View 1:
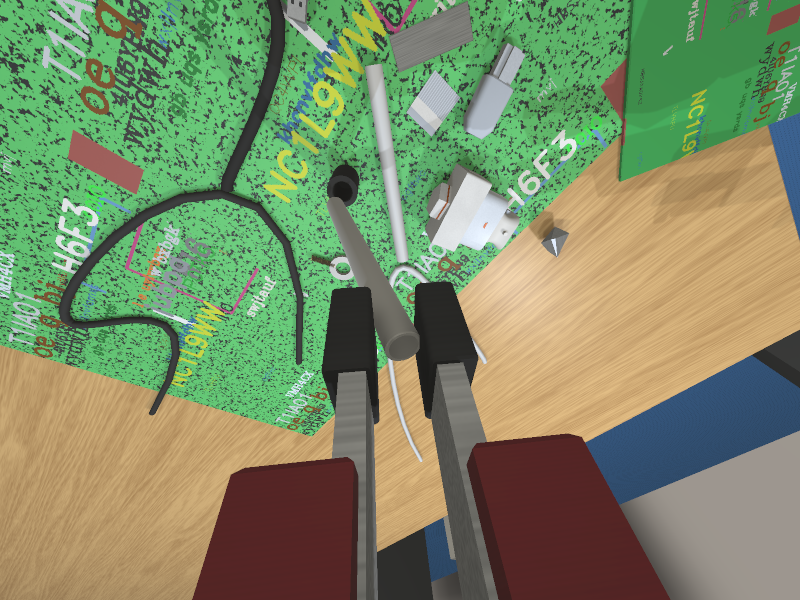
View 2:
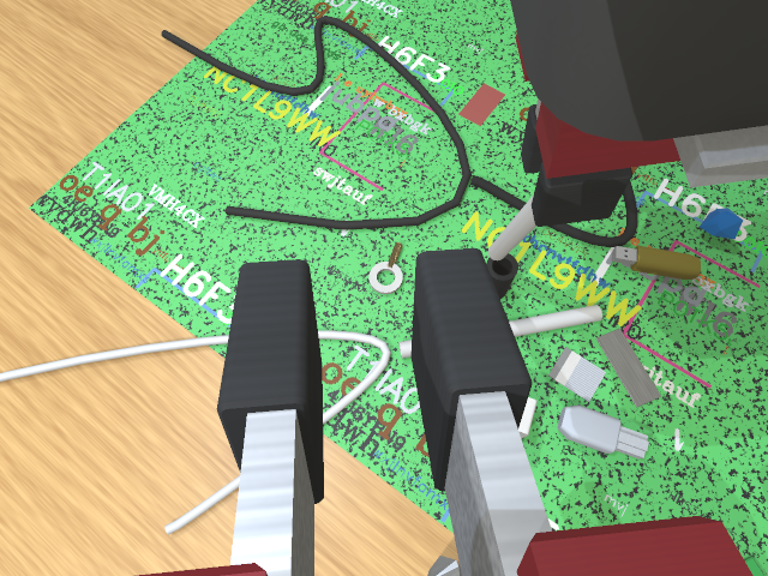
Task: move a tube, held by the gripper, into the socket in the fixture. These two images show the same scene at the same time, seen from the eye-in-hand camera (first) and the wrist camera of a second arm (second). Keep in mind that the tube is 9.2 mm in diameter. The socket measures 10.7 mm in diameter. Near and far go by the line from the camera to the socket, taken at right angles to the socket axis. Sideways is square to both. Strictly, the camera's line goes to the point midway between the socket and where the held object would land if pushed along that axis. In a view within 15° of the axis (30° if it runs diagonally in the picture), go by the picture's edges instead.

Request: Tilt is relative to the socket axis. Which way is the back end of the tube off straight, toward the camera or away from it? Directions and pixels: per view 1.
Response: Toward the camera, by 5°.
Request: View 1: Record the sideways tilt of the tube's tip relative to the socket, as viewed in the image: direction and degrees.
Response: Left, 12°
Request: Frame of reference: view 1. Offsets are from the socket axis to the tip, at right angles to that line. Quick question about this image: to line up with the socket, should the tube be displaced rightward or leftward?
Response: It should be displaced rightward.
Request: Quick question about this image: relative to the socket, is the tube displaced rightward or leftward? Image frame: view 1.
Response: It's displaced leftward.
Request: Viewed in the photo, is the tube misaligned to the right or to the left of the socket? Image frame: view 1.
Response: Left
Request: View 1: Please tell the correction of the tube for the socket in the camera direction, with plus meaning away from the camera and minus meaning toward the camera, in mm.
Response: -5.4 mm
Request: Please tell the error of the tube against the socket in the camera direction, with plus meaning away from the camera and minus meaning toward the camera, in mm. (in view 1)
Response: +5.4 mm
